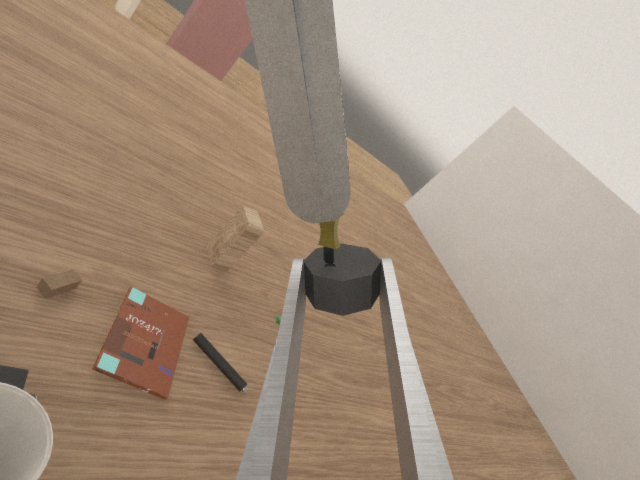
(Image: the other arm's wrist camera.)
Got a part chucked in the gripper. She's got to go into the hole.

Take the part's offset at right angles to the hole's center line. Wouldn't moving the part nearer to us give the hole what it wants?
Yes
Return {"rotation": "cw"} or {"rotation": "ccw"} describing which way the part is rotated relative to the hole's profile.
{"rotation": "cw"}
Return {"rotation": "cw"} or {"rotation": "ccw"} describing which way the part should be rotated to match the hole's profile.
{"rotation": "ccw"}
